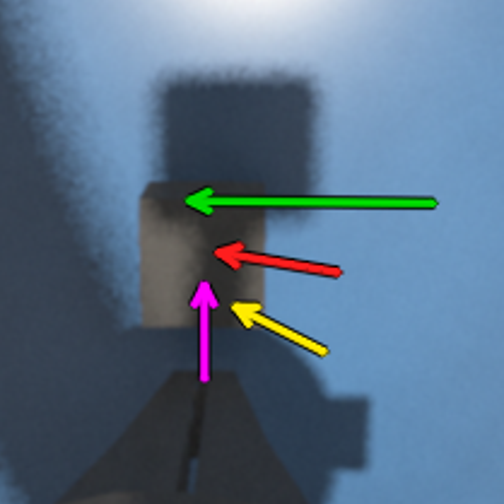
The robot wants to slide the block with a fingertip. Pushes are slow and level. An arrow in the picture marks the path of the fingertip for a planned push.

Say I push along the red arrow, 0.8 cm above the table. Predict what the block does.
It slides along with almost no turn.
